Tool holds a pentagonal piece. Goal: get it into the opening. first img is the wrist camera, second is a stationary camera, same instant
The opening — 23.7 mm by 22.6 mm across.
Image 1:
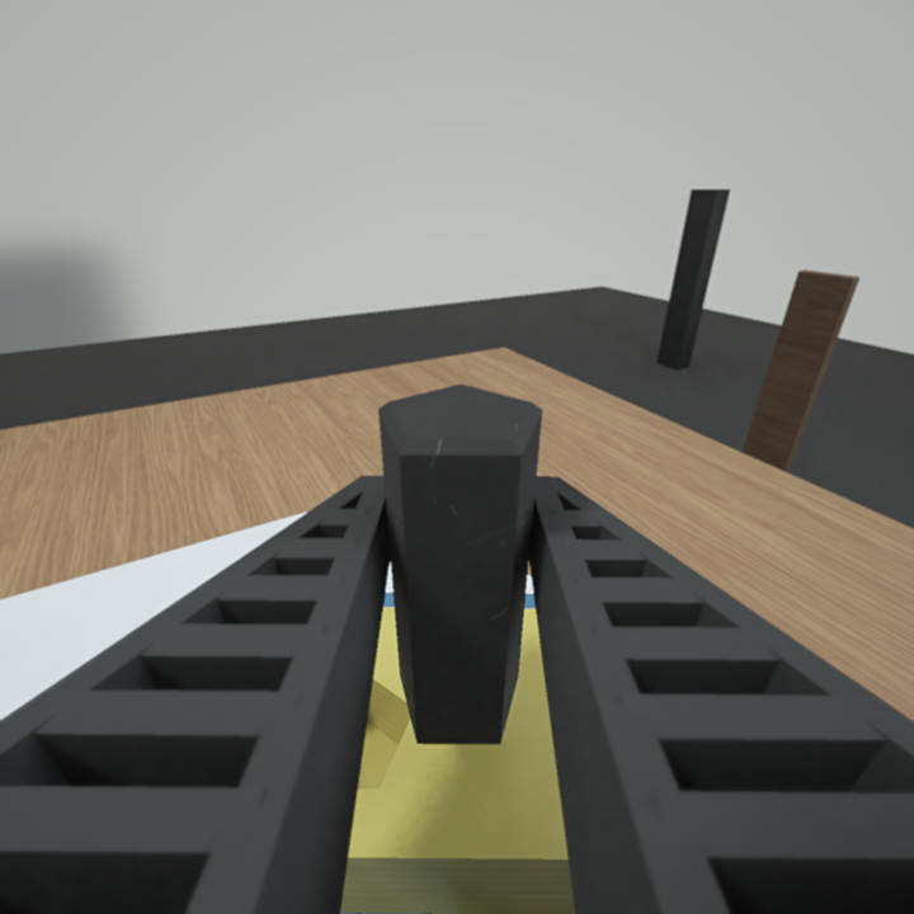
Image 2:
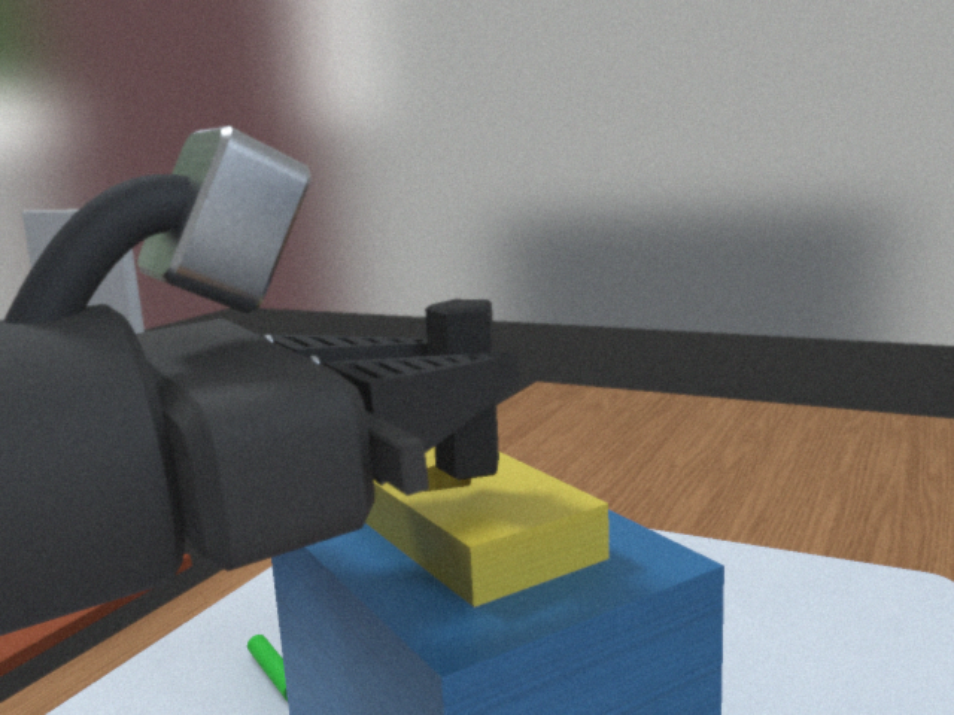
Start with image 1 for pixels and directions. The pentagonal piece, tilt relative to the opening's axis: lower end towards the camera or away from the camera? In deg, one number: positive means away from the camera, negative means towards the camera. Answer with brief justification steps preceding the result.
If it were straight, the pentagonal piece would be seen about 36° from end-on
It's seen about 36° from end-on
Its back end leans 36 - 36 = 0°
Answer: 0
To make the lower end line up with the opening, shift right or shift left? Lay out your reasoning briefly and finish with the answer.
Lower end at (458, 698), opening at (345, 728)
Gap along the axis ≈ 8.8 mm
Pushed straight in, it lands at (458, 731)
Its miss has a component of 113.0 px right
Scale that way ≈ 5.82 px/mm
Offset = 113.0 / 5.82 = 19.4 mm
Answer: left
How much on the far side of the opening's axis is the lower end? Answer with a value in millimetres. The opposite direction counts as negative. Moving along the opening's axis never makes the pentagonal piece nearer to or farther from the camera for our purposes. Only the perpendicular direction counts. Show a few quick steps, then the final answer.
Image 1: lower end at (458, 698), opening at (345, 728)
Image 2: lower end at (470, 469), opening at (441, 477)
Let g be the gap along the axis, d the offset away from image 1's camera, and s the offset to the right in image 1
s ≈ 19.4 mm
In image 1 it looks -0.9 mm out along the axis: 0.57 g + 0.81 d - 0.14 s = -0.9
In image 2 it looks 1.9 mm out along the axis: 0.93 g + 0.22 d - 0.28 s = 1.9
Solving: g = 8.8 mm, d = -4.0 mm
Answer: -4.0
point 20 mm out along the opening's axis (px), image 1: (331, 648)
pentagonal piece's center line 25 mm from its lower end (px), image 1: (459, 583)
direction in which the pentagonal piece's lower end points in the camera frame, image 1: [0.00, 0.88, 0.48]
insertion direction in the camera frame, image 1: [0.00, 0.88, 0.48]
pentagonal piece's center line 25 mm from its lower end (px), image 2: (465, 390)
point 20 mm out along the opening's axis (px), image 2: (437, 419)
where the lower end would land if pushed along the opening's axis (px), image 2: (471, 496)
